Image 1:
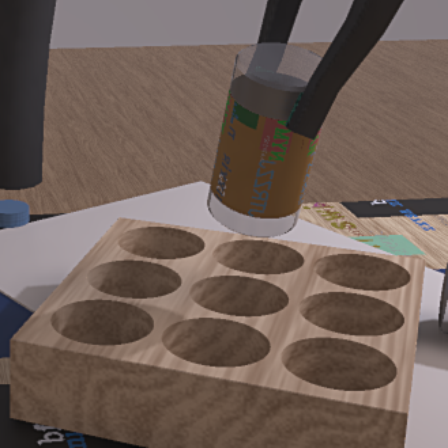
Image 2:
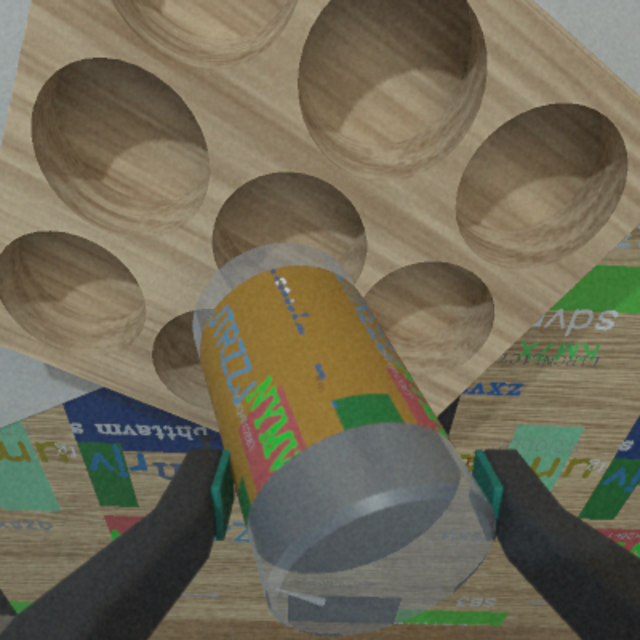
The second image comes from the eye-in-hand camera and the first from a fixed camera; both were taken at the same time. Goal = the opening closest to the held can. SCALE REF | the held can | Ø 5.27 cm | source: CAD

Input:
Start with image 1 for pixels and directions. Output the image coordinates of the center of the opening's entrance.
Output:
[238, 295]
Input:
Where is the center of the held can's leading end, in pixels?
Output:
[251, 211]
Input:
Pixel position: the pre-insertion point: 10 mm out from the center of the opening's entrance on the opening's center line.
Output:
[239, 279]
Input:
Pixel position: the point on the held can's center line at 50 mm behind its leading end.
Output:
[268, 140]
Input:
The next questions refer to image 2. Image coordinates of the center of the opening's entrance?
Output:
[289, 250]
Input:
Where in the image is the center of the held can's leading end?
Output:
[275, 319]
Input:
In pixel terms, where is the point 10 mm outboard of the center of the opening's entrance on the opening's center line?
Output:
[288, 265]
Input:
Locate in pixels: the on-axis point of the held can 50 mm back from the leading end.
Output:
[321, 424]
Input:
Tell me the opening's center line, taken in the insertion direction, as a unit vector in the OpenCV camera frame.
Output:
[0.00, -0.77, 0.64]
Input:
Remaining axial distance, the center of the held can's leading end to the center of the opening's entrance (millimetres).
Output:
51 mm
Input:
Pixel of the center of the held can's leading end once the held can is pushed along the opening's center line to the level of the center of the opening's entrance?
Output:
[282, 235]
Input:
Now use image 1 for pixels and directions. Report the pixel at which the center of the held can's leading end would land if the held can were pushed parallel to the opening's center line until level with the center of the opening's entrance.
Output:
[246, 292]
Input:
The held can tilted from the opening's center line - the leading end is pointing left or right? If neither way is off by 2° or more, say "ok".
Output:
Left
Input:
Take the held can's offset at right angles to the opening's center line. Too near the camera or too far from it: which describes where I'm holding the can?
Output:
Too far from it.
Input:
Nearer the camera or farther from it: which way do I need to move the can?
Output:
Nearer the camera.
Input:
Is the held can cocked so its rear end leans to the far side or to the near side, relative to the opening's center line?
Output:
Near side
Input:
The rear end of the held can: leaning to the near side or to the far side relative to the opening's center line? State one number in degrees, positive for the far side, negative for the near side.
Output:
-15
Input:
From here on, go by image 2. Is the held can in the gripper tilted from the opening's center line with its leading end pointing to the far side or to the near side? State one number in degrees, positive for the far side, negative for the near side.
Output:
3
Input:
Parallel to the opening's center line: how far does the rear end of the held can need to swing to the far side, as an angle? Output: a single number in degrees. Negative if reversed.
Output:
3
